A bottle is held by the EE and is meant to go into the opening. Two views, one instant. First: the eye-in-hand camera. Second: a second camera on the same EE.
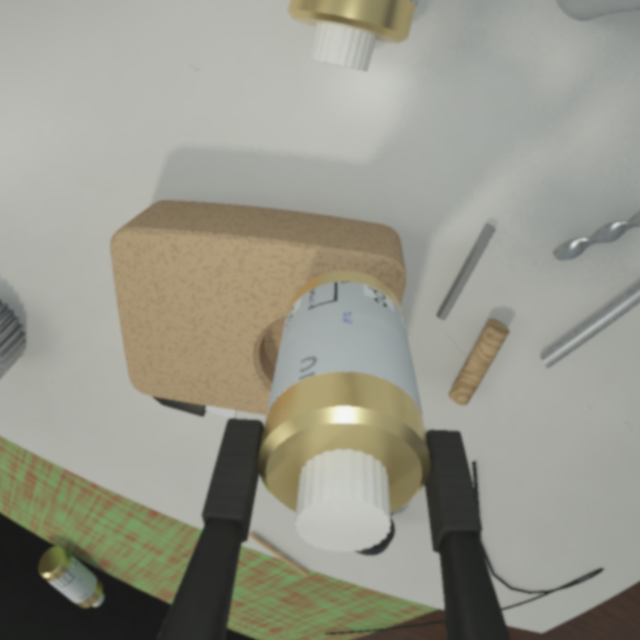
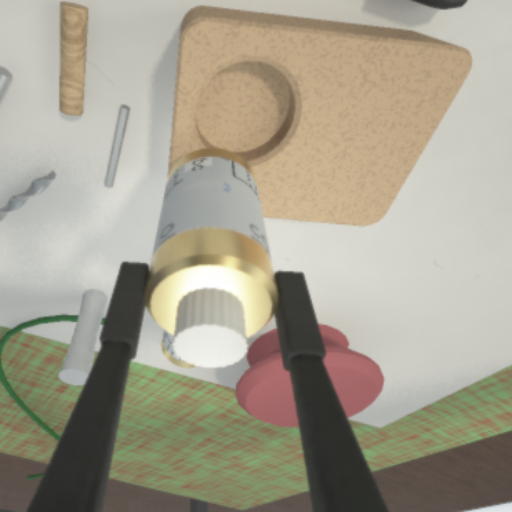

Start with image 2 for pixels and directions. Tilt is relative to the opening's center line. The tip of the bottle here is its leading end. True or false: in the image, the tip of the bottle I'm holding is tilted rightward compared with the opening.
True
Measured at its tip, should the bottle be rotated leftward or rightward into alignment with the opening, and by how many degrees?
Leftward, 3°
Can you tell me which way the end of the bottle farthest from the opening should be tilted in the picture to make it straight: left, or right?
Right
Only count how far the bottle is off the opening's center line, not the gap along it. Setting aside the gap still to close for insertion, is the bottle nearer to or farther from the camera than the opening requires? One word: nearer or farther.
farther
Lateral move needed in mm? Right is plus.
18.6 mm
